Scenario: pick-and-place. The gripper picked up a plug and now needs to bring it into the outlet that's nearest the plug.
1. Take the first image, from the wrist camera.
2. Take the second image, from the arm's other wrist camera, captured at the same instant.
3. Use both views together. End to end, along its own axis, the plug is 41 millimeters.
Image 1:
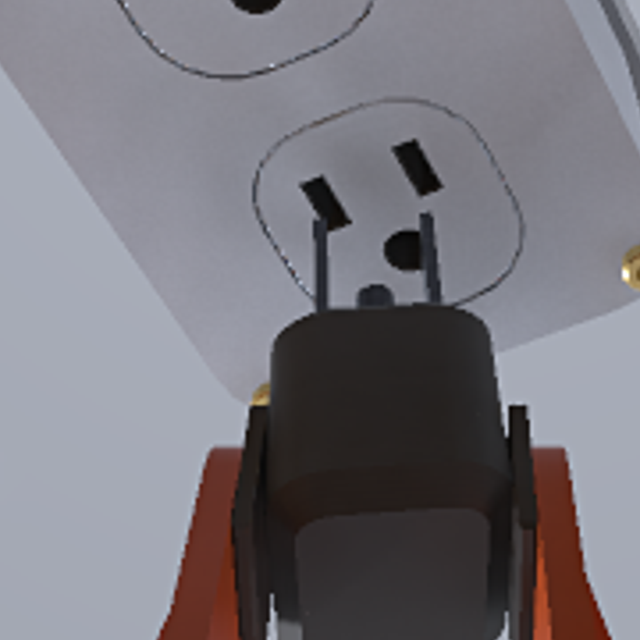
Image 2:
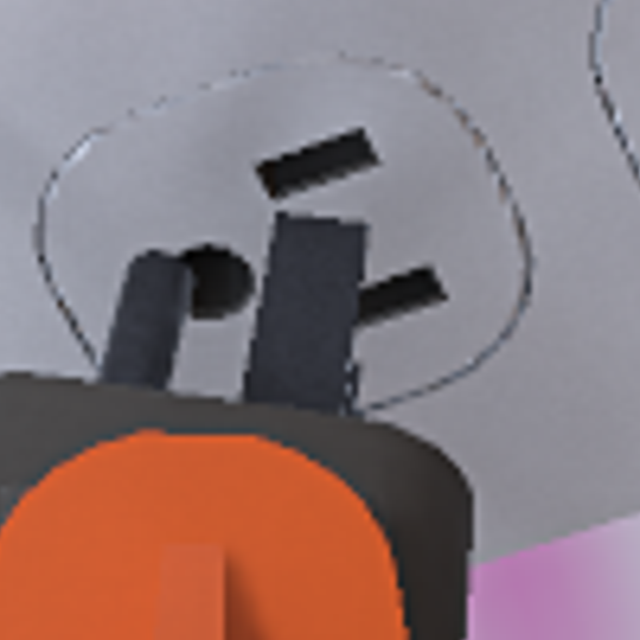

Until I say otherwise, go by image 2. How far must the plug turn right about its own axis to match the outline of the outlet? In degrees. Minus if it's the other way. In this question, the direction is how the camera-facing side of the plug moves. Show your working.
Across its tip, its midline runs from (127, 267) to (364, 298)
Matched to the outlet, that would run from (138, 306) to (355, 258)
So it's rolled about 25° right
=> -25

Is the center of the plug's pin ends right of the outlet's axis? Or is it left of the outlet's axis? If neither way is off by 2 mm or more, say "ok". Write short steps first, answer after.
Tip at (245, 282), outlet at (284, 256)
Gap along the axis ≈ 4.9 mm
Pushed straight in, it lands at (246, 234)
Its miss has a component of 38.9 px left
Scale that way ≈ 14.16 px/mm
Offset = 38.9 / 14.16 = 2.7 mm
=> left

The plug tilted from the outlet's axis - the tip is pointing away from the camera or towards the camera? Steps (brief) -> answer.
If it were straight, the plug would be seen about 41° from end-on
It's seen about 46° from end-on
Its back end leans 46 - 41 = 5° away from the camera, so its tip points towards the camera
=> towards

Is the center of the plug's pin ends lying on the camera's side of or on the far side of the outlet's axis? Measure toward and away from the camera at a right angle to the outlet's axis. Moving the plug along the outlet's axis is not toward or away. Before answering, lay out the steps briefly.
Image 2: tip at (245, 282), outlet at (284, 256)
Image 1: tip at (374, 261), outlet at (389, 216)
Let g be the gap along the axis, d the offset away from image 2's camera, and s the offset to the right in image 2
s ≈ -2.7 mm
In image 2 it looks 1.7 mm out along the axis: 0.64 g + 0.77 d + 0.01 s = 1.7
In image 1 it looks -1.7 mm across the axis (right is positive): 1.0 d - 0.07 s = -1.7
Solving: g = 5.0 mm, d = -1.9 mm
=> camera's side

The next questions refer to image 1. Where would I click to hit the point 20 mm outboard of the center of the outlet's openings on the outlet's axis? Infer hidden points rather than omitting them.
(384, 334)

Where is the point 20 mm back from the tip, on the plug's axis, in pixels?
(382, 406)

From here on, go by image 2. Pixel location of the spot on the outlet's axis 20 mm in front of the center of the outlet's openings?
(287, 473)

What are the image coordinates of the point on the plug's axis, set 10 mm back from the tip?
(222, 397)

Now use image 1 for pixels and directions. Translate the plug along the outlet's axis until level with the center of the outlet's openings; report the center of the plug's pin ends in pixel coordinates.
(375, 234)
